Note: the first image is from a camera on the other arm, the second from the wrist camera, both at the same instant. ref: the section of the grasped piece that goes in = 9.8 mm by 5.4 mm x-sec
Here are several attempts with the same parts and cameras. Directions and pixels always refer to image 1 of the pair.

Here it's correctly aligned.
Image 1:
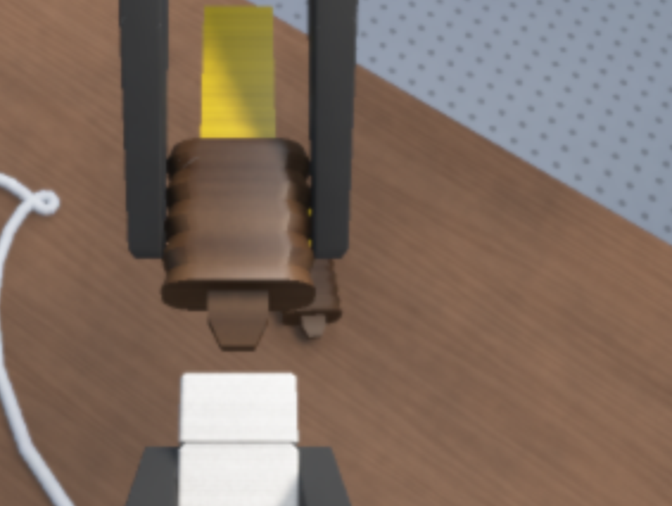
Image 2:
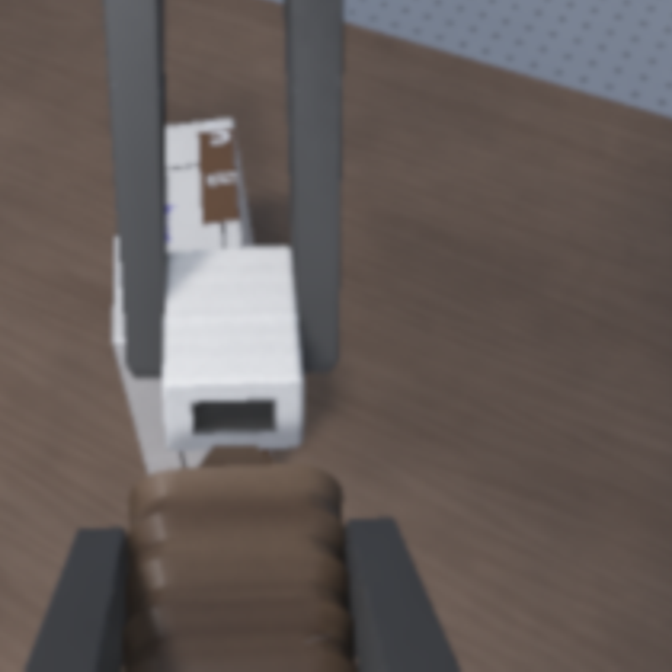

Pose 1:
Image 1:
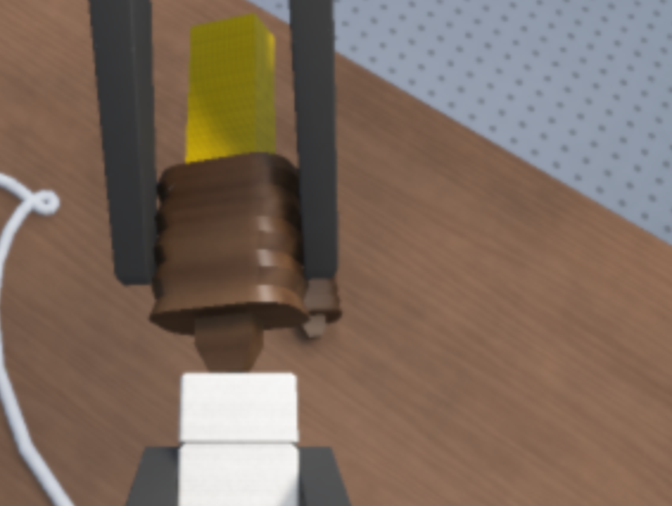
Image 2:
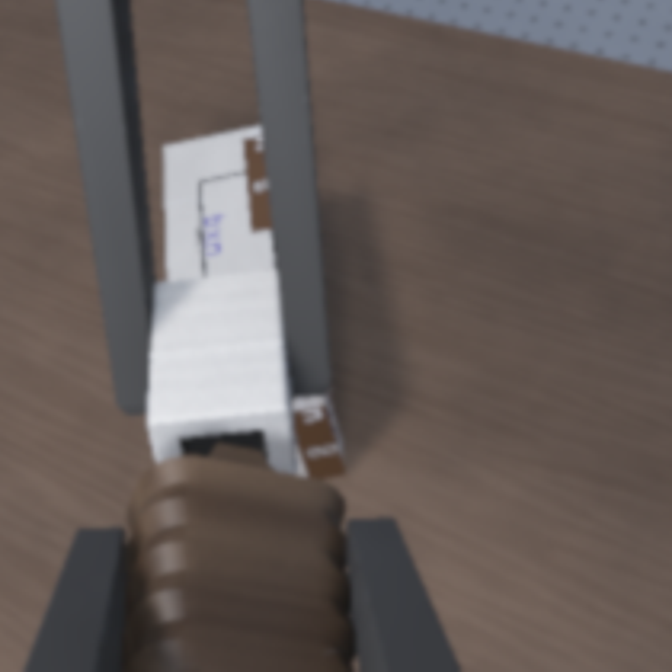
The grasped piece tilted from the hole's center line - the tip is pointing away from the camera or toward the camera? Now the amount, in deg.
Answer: away, 2°
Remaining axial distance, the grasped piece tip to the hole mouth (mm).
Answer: 1.3 mm

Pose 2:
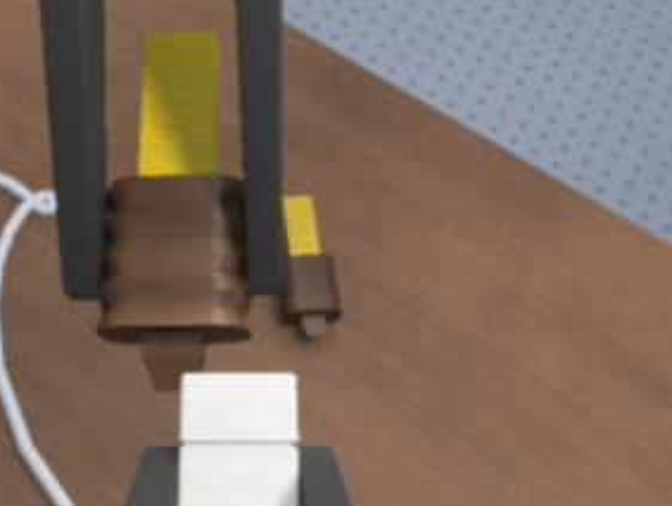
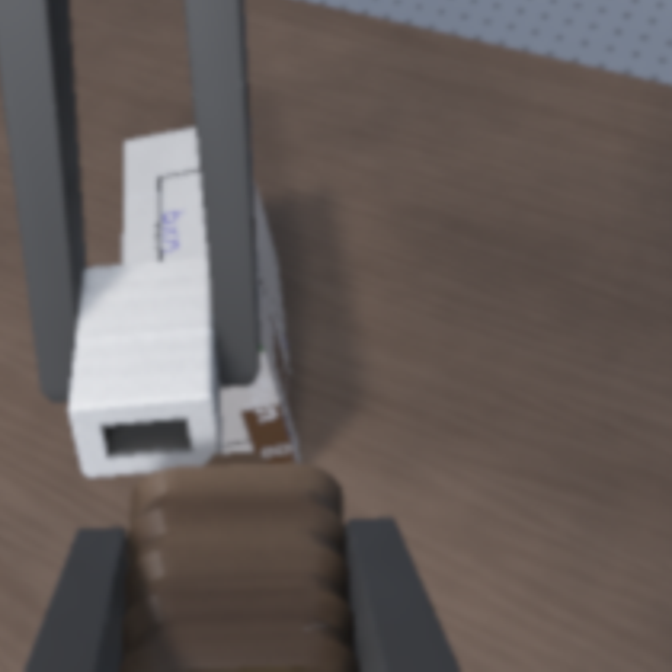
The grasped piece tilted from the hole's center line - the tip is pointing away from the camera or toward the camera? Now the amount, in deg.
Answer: away, 5°
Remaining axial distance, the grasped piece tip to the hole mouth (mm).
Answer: 0.3 mm
